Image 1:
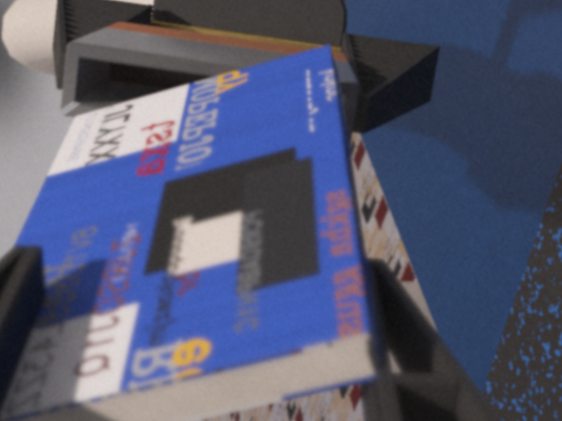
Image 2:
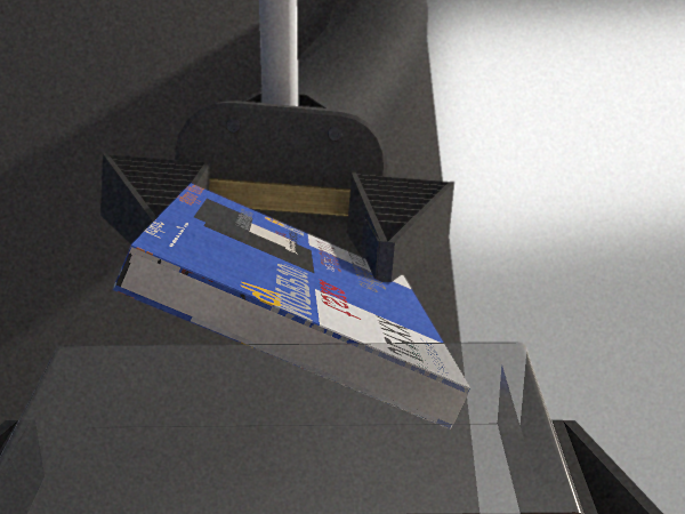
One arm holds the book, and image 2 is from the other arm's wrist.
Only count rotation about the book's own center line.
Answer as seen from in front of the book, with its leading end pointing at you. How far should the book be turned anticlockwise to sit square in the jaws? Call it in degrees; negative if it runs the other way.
19
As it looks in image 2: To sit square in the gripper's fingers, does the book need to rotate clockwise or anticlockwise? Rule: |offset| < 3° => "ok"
anticlockwise
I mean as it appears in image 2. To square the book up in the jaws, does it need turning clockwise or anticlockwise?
anticlockwise
